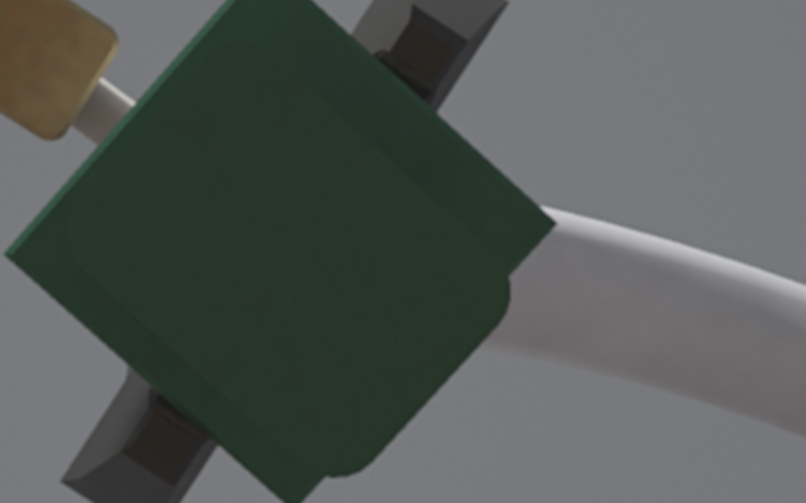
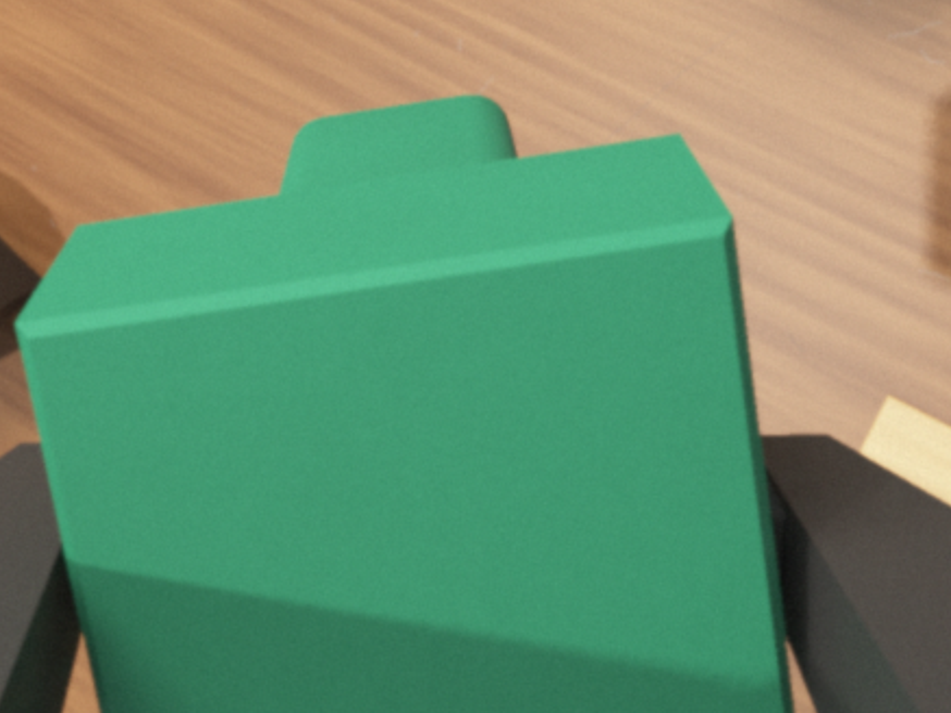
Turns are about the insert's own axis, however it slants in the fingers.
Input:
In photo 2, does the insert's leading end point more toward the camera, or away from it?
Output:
Away

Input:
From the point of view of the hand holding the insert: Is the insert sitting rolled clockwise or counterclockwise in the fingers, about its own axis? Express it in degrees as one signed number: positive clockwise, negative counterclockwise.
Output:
-9

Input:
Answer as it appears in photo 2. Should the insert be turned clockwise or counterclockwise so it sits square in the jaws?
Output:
Clockwise

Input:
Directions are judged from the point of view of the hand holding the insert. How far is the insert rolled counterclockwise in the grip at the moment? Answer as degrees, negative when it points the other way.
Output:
9

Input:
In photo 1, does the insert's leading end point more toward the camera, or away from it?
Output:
Toward

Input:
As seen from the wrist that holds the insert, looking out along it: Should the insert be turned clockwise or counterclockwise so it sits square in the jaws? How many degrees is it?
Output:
Clockwise, 9°
